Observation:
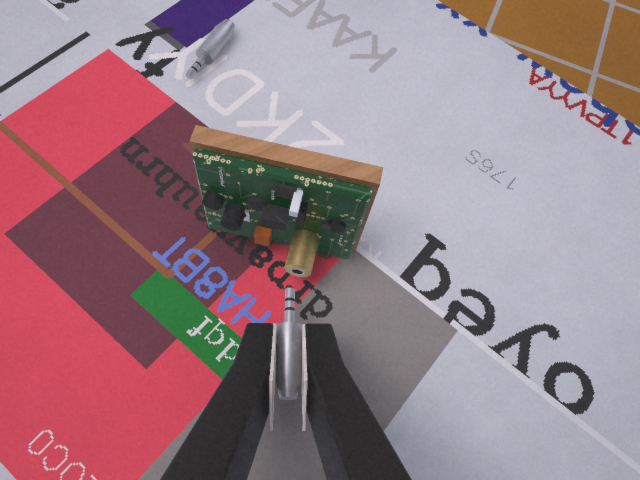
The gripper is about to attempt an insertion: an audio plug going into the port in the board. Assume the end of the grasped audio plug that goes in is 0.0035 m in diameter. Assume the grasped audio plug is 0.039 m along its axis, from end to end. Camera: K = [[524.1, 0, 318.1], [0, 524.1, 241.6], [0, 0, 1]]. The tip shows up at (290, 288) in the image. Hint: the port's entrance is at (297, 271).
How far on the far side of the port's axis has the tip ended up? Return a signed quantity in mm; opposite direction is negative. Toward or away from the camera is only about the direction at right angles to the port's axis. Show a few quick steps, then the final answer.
Tip at (290, 288), port at (297, 271)
Gap along the axis ≈ 7.6 mm
Pushed straight in, it lands at (294, 269)
Its miss has a component of 1.7 px toward the camera
Scale that way ≈ 1.02 px/mm
Offset = 1.7 / 1.02 = 1.7 mm
Answer: -1.7

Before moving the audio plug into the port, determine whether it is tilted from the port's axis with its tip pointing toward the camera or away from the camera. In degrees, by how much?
away, 2 deg

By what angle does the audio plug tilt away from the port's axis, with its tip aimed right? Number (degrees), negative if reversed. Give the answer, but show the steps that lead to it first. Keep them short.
Tip at (290, 288)
30 mm back along its center line: (288, 372)
If it were straight, that would be at (269, 370)
The difference has a component of 18.8 px right
At about 2.99 px/mm, that's 18.8 / 2.99 = 6.3 mm
Its rear end leans asin(6.3 / 30) = 12° that way, so its tip points left
Answer: -12

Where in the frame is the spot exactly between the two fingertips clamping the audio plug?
(289, 346)

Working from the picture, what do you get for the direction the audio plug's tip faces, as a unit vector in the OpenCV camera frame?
[-0.01, -0.90, 0.44]

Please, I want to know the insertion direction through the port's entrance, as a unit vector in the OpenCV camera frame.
[0.20, -0.88, 0.43]

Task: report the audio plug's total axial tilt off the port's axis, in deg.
12 deg
